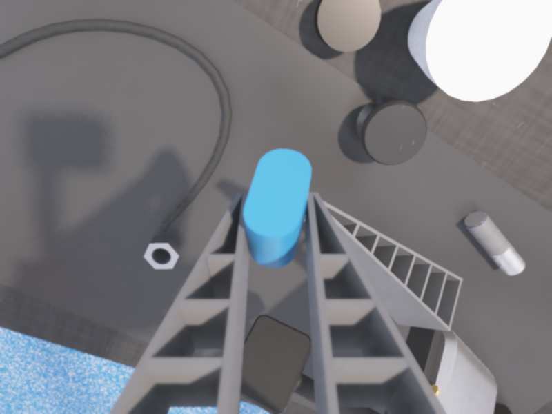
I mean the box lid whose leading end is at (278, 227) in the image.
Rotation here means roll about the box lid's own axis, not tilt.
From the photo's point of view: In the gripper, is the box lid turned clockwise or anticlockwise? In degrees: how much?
13° clockwise

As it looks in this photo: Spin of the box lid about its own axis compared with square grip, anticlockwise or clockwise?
Clockwise

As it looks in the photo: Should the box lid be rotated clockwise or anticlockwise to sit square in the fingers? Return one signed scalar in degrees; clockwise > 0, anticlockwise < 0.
-13

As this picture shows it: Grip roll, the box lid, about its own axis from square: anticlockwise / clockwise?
Clockwise
